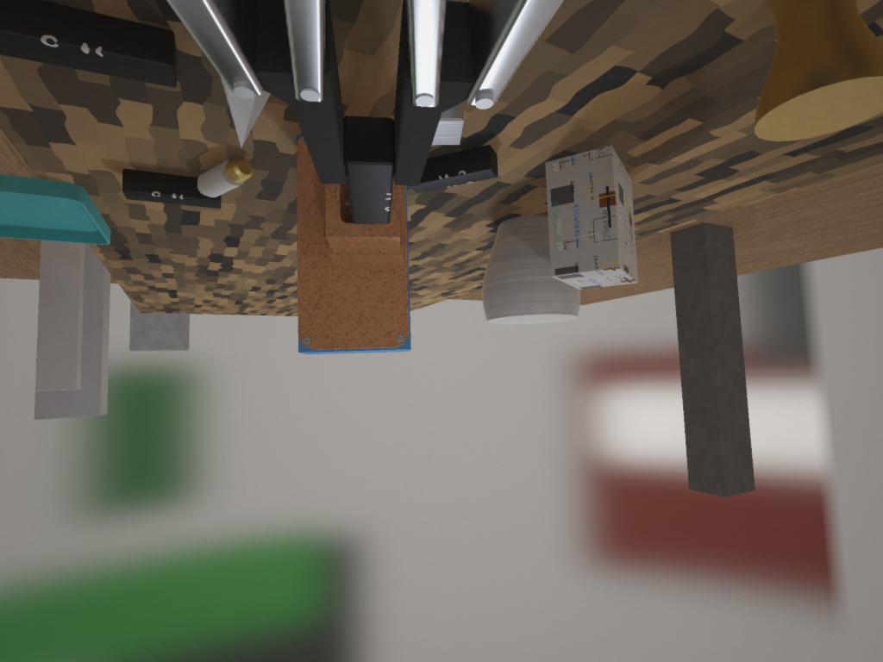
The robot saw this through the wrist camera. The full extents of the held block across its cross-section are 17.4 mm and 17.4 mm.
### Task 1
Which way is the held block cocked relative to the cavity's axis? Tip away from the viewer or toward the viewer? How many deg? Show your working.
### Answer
Tip at [370, 206]
50 mm back along its center line: [369, 157]
If it were straight, that would be at [364, 160]
The difference has a component of 1.9 px away from the viewer
At about 2.62 px/mm, that's 1.9 / 2.62 = 0.7 mm
Its rear end leans asin(0.7 / 50) = 1° that way, so its tip points toward the viewer
Answer: 1° toward
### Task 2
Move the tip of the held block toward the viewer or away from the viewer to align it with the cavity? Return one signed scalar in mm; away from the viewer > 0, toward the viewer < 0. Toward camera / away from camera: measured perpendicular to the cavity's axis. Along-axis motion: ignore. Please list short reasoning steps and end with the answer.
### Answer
Tip at [370, 206], cavity at [362, 201]
Gap along the axis ≈ 7.1 mm
Pushed straight in, it lands at [371, 211]
Its miss has a component of 11.3 px toward the viewer
Scale that way ≈ 2.0 px/mm
Offset = 11.3 / 2.0 = 5.6 mm
Answer: +5.6
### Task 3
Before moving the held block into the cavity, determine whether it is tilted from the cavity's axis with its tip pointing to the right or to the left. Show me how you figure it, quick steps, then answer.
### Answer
Tip at [370, 206]
50 mm back along its center line: [369, 157]
If it were straight, that would be at [364, 160]
The difference has a component of 5.7 px to the right
At about 2.72 px/mm, that's 5.7 / 2.72 = 2.1 mm
Its rear end leans asin(2.1 / 50) = 2° that way, so its tip points to the left
Answer: Left
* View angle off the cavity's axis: 20°
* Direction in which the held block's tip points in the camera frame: [-0.14, 0.11, 0.98]
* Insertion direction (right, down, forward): [-0.10, 0.09, 0.99]
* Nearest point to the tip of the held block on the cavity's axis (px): [361, 196]
